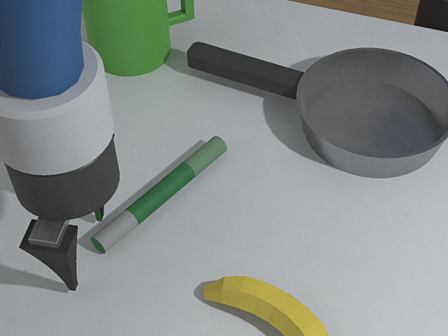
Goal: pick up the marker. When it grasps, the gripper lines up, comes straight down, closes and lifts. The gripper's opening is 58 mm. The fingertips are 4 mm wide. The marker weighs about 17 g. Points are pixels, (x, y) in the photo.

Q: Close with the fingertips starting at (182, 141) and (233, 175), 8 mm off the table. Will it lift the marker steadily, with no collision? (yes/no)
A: yes
